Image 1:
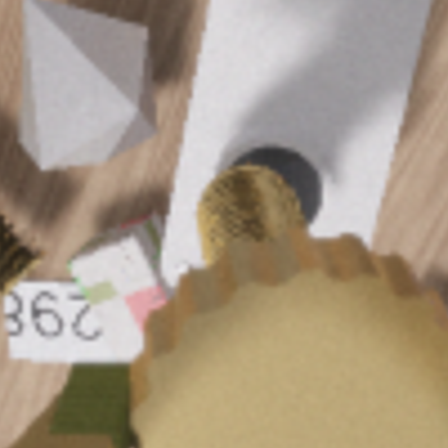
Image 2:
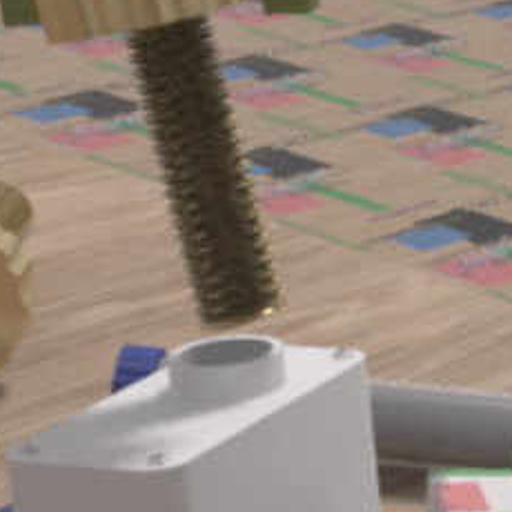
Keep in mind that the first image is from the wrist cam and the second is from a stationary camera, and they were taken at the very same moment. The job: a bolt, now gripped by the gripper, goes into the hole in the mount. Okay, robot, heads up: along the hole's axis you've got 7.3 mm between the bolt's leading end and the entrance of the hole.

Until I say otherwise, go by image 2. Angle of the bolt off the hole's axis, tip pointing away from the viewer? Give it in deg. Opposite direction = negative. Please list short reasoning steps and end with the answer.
If it were straight, the bolt would be seen about 75° from end-on
It's seen about 79° from end-on
Its back end leans 79 - 75 = 4° away from the viewer, so its tip points toward the viewer
Answer: -4

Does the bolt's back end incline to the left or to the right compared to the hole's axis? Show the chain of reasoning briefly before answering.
Tip at (243, 316)
50 mm back along its center line: (182, 86)
If it were straight, that would be at (217, 82)
The difference has a component of 35.3 px to the left
At about 4.93 px/mm, that's 35.3 / 4.93 = 7.2 mm
Its back end leans asin(7.2 / 50) = 8° that way, so its tip points to the right
Answer: left

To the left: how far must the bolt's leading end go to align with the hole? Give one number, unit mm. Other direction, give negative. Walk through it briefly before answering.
Tip at (243, 316), hole at (224, 351)
Gap along the axis ≈ 7.3 mm
Pushed straight in, it lands at (247, 350)
Its miss has a component of 22.4 px to the right
Scale that way ≈ 4.83 px/mm
Offset = 22.4 / 4.83 = 4.6 mm
Answer: +4.6

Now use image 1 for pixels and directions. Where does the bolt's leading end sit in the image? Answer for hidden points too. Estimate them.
(245, 211)

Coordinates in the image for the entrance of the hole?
(271, 194)

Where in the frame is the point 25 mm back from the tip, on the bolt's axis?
(261, 265)

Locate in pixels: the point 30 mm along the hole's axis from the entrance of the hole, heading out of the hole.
(267, 257)

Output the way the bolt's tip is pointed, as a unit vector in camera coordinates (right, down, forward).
[-0.13, -0.36, 0.92]

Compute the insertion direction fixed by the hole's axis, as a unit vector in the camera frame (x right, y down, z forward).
[0.02, -0.37, 0.93]

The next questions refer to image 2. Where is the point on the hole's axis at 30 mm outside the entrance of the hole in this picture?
(209, 212)

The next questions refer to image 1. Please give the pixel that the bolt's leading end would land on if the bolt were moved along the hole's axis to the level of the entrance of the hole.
(247, 197)

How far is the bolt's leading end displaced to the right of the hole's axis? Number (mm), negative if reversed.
-4.7

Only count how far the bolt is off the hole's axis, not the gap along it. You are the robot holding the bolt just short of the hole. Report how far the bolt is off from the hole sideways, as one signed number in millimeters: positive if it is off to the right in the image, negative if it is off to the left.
-4.7 mm

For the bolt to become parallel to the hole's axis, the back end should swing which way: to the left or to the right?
left

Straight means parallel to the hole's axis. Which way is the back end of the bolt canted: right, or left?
It's canted right.
